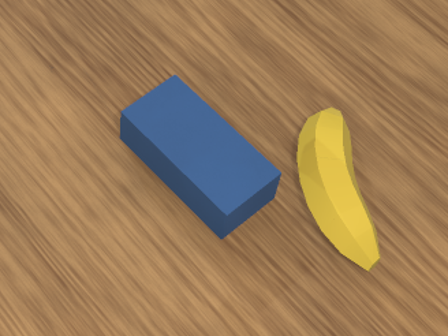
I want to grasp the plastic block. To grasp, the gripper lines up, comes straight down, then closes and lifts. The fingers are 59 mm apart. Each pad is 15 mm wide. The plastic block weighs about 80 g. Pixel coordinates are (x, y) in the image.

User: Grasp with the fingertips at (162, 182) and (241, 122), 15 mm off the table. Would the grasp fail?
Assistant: No.
